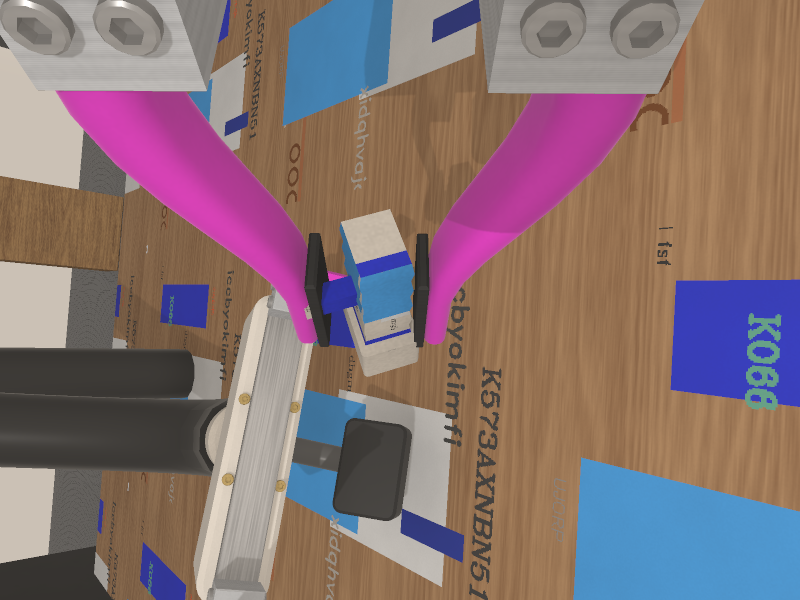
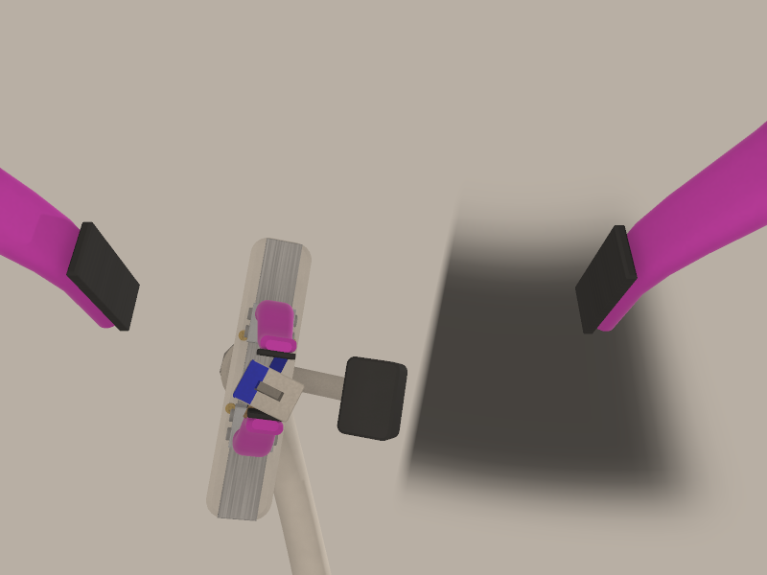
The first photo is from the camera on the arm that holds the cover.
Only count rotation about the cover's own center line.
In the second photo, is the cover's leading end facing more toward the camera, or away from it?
toward
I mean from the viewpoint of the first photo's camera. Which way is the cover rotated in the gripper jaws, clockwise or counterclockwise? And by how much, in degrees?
18.4° counterclockwise
